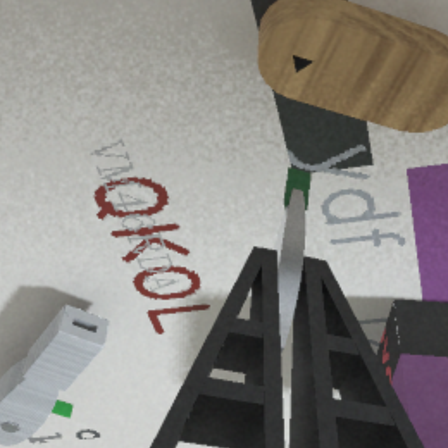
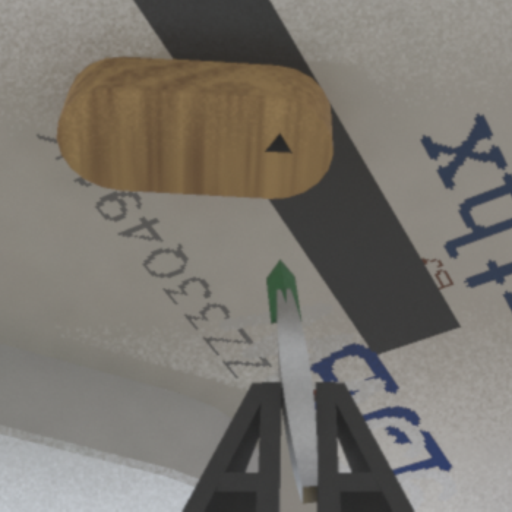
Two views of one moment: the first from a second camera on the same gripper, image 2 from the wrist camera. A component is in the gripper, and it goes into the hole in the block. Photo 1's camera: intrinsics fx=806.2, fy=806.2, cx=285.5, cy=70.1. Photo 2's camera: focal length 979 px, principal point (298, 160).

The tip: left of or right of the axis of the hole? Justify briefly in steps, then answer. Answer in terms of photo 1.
Tip at (297, 174), hole at (300, 63)
Gap along the axis ≈ 27.4 mm
Pushed straight in, it lands at (296, 66)
Its miss has a component of 5.0 px left
Scale that way ≈ 5.61 px/mm
Offset = 5.0 / 5.61 = 0.9 mm
=> left
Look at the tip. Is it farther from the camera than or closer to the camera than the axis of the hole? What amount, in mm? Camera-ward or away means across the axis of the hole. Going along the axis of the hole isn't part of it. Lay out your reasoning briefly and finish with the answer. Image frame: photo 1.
Photo 1: tip at (297, 174), hole at (300, 63)
Photo 2: tip at (280, 270), hole at (279, 145)
Let g be the gap along the axis, d the offset away from photo 1's camera, and s the offset to the right in photo 1
s ≈ -0.9 mm
In photo 1 it looks 16.9 mm out along the axis: 0.6 g + 0.8 d = 16.9
In photo 2 it looks 15.4 mm out along the axis: 0.59 g - 0.76 d + 0.28 s = 15.4
Solving: g = 27.3 mm, d = 0.6 mm
=> farther, 0.6 mm
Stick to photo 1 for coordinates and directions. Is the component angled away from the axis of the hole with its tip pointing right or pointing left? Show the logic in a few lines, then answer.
Tip at (297, 174)
20 mm back along its center line: (284, 277)
If it were straight, that would be at (299, 282)
The difference has a component of 14.8 px left
At about 7.6 px/mm, that's 14.8 / 7.6 = 1.9 mm
Its back end leans asin(1.9 / 20) = 5° that way, so its tip points right
=> right
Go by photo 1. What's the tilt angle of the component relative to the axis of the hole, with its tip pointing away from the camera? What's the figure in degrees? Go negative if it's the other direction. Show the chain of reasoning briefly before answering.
Tip at (297, 174)
20 mm back along its center line: (284, 277)
If it were straight, that would be at (299, 282)
The difference has a component of 3.8 px closer to the camera
At about 4.88 px/mm, that's 3.8 / 4.88 = 0.8 mm
Its back end leans asin(0.8 / 20) = 2° that way, so its tip points farther from the camera
=> +2
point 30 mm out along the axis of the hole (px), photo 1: (303, 183)
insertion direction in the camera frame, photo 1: [0.00, -0.60, 0.80]
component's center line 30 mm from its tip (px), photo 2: (307, 480)
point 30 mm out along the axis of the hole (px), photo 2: (275, 291)
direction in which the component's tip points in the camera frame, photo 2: [-0.10, -0.60, 0.79]
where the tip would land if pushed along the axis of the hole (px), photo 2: (283, 140)
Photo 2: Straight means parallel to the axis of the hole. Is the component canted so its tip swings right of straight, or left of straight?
Left
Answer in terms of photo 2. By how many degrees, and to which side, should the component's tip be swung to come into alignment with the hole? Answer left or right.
6 degrees, right
